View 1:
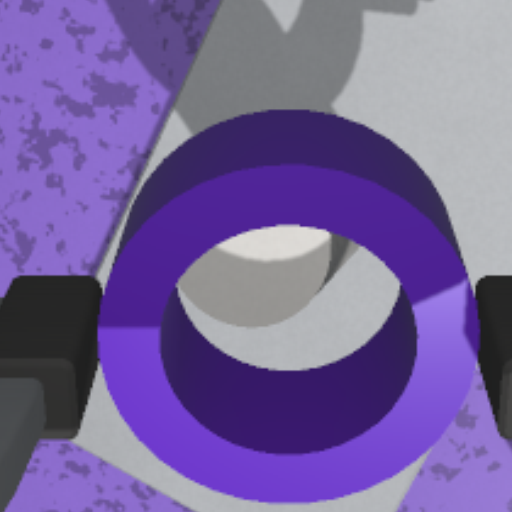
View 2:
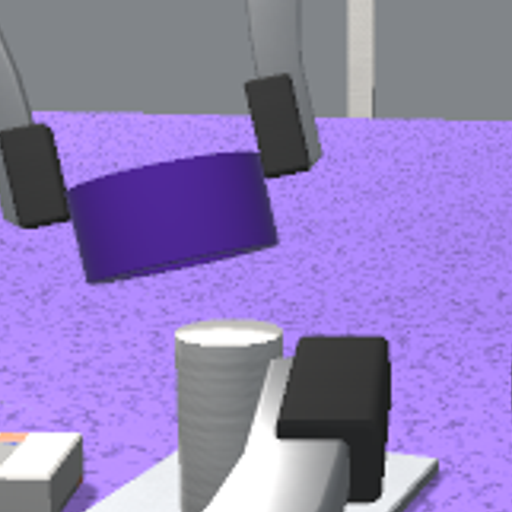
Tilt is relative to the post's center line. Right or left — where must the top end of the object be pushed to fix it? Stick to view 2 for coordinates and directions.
It must be pushed to the right.

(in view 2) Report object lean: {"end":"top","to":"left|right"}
{"end":"top","to":"left"}

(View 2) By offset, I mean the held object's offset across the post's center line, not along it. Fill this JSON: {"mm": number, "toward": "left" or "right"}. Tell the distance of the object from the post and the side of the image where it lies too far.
{"mm": 7, "toward": "left"}

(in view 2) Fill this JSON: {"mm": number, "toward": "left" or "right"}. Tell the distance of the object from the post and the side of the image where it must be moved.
{"mm": 7, "toward": "right"}

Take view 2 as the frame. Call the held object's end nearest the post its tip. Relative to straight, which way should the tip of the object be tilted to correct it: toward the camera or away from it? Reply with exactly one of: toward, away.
away
